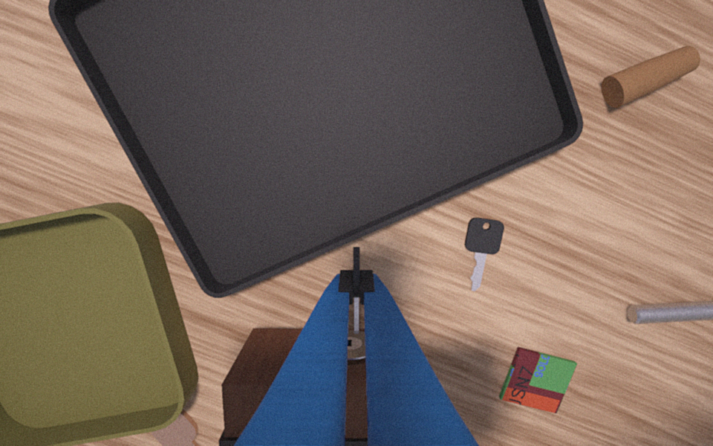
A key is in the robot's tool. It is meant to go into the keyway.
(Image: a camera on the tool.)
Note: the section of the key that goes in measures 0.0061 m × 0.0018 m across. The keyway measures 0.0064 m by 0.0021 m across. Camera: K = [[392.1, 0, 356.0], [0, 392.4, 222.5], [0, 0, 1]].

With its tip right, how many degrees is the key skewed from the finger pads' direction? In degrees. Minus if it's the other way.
0
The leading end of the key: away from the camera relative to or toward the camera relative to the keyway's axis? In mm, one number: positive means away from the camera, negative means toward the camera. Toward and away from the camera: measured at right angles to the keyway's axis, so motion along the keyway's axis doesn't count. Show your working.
Tip at x=356, y=332, keyway at x=349, y=343
Gap along the axis ≈ 10.6 mm
Pushed straight in, it lands at x=356, y=353
Its miss has a component of 10.5 px toward the camera
Scale that way ≈ 1.08 px/mm
Offset = 10.5 / 1.08 = 9.7 mm
So: -9.7
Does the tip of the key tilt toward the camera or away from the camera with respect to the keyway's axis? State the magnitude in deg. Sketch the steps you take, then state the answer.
If it were straight, the key would be seen about 63° from end-on
It's seen about 56° from end-on
Its back end leans 63 - 56 = 7° toward the camera, so its tip points away from the camera
So: away, 7°
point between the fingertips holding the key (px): x=356, y=276
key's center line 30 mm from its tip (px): x=356, y=272
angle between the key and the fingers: 90°
